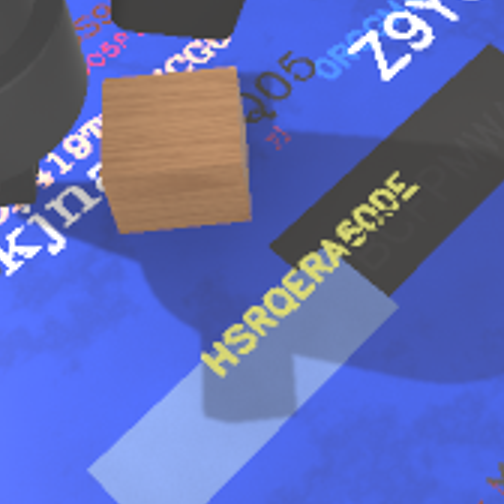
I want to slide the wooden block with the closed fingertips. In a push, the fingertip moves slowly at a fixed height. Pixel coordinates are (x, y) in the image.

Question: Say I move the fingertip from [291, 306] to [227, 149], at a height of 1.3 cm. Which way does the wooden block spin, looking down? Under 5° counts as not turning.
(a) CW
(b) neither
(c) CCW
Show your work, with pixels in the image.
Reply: In the image, it goes mostly up.
The center of mass is at [177, 150]. Projected to the push's height, it's at [179, 157].
The push's line passes right of the center of mass.
Pushing up, right of the center of mass, turns it counterclockwise.
Answer: c
